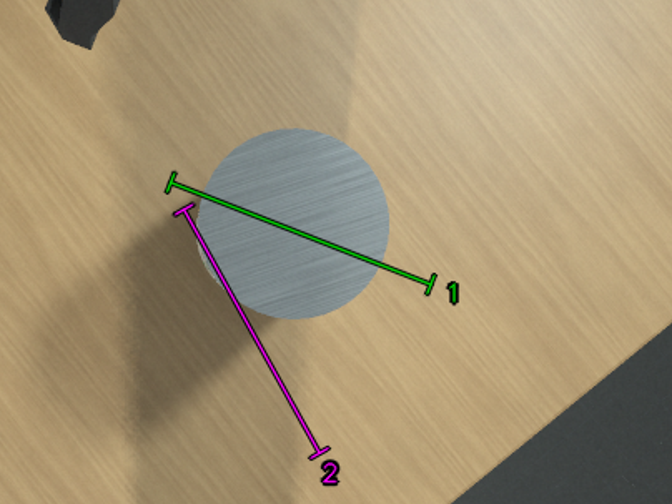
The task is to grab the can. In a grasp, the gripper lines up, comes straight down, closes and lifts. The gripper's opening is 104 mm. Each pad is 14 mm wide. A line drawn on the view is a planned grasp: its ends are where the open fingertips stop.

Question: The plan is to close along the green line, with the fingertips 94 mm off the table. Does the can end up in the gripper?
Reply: Yes.
